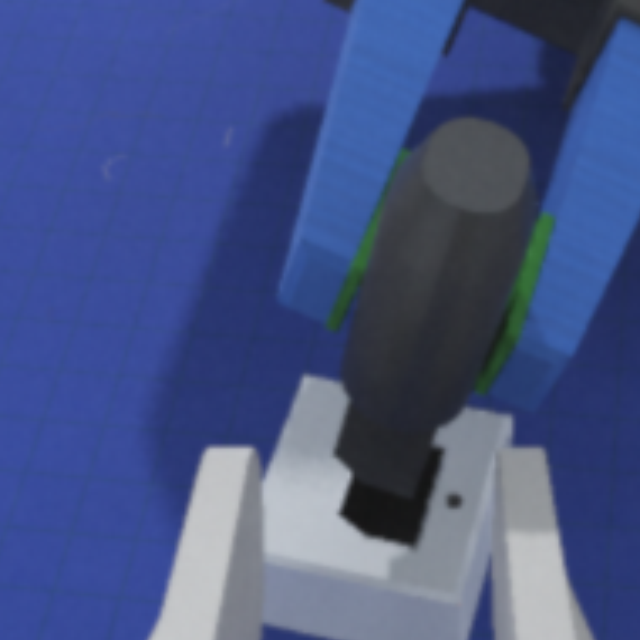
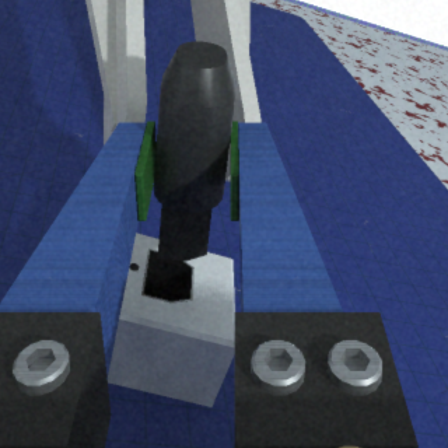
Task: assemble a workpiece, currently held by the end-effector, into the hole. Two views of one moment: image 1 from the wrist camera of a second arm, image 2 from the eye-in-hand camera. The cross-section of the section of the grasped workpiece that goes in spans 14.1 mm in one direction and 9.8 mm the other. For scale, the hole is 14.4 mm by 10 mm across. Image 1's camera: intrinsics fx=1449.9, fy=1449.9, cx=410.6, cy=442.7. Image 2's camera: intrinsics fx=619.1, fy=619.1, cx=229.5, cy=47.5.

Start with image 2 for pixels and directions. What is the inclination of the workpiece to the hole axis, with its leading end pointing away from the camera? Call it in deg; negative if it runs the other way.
7

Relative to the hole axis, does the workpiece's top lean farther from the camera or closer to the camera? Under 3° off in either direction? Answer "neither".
closer

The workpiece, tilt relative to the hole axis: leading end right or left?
right

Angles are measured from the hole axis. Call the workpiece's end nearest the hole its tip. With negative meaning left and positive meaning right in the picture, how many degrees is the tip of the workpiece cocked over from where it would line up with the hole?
12°

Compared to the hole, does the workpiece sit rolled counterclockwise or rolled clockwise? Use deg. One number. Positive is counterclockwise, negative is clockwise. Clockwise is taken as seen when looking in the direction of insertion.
0
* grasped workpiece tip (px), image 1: (385, 437)
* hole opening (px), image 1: (389, 488)
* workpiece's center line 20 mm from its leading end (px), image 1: (423, 323)
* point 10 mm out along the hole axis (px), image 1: (386, 439)
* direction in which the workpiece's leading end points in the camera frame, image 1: [-0.21, 0.58, 0.79]
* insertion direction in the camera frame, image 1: [0.03, 0.57, 0.82]
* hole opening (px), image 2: (169, 277)
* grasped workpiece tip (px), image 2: (184, 237)
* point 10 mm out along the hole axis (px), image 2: (183, 239)
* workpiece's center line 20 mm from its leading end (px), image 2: (191, 156)
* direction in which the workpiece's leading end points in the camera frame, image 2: [-0.11, 0.92, 0.39]
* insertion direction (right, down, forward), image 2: [-0.32, 0.90, 0.29]
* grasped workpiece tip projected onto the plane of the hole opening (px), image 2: (169, 277)
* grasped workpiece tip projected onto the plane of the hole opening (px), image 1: (389, 488)
